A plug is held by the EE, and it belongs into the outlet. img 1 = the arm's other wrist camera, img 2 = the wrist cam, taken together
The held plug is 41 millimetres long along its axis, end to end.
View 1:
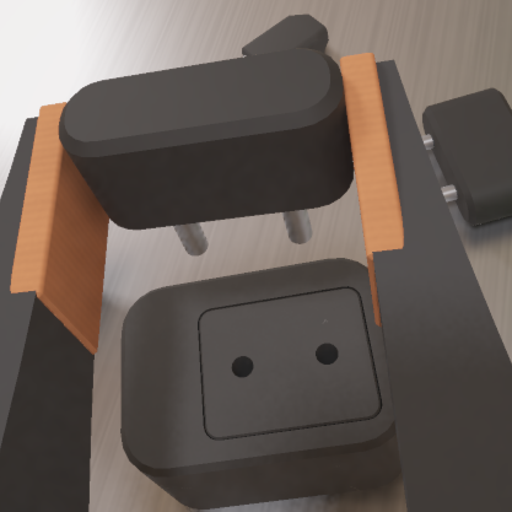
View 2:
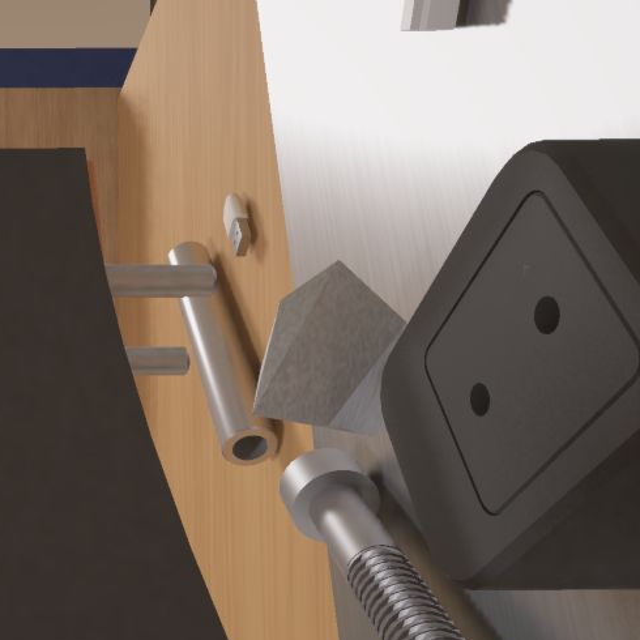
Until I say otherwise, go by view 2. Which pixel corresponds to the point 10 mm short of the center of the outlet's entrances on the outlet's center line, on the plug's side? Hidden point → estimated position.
(439, 360)
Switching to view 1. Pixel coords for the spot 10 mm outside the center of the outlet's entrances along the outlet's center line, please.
(277, 343)
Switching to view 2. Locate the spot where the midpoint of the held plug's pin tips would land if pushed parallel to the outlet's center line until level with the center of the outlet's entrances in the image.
(495, 321)
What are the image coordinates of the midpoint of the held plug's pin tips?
(199, 323)
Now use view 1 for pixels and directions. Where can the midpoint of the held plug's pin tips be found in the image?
(248, 241)
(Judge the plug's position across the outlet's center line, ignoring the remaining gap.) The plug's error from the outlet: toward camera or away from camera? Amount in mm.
Away from camera, 6 mm.
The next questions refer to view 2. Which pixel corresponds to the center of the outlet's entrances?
(510, 360)
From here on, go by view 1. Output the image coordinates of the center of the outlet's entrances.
(284, 360)
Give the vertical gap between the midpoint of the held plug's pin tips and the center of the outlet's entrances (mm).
42 mm
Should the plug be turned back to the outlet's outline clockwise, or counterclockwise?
counterclockwise
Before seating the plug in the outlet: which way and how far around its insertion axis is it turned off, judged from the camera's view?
clockwise 4°
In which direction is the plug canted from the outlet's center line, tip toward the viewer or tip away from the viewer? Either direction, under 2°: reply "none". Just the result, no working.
none
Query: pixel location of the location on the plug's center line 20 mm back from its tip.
(225, 179)
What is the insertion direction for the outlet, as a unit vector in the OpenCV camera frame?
[0.22, 0.56, 0.80]
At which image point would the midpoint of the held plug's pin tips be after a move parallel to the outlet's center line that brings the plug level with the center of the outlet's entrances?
(284, 332)
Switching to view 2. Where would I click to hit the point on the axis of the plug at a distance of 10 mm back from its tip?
(129, 323)
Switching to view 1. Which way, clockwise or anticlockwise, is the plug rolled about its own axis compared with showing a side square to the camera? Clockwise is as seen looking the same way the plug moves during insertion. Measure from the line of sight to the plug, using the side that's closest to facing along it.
Clockwise
